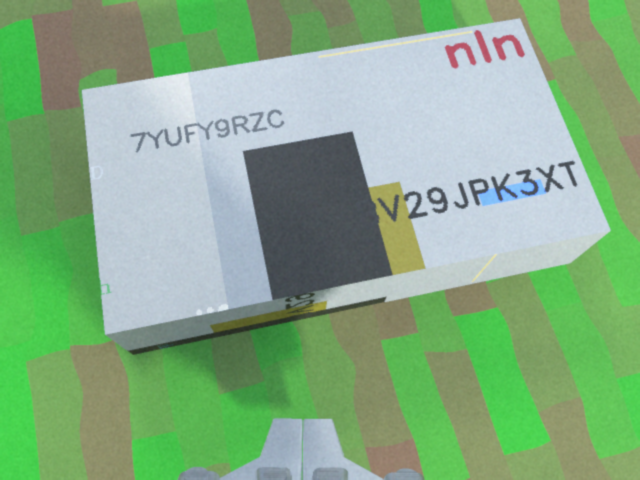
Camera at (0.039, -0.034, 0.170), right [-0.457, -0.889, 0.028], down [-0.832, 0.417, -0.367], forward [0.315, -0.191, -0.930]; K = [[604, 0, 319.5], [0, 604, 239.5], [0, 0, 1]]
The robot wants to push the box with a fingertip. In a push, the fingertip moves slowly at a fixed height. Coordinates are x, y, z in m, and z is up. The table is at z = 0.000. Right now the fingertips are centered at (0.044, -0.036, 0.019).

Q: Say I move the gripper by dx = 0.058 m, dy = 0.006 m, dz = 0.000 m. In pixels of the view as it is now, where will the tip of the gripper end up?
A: (184, 259)

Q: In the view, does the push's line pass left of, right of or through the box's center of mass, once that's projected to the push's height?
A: Left of it

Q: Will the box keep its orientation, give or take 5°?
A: No

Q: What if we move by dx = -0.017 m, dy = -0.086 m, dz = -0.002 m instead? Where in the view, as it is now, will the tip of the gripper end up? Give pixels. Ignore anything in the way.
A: (630, 355)

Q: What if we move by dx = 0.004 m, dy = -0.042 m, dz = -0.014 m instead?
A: (432, 369)

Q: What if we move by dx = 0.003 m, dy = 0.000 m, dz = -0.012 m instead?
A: (295, 447)
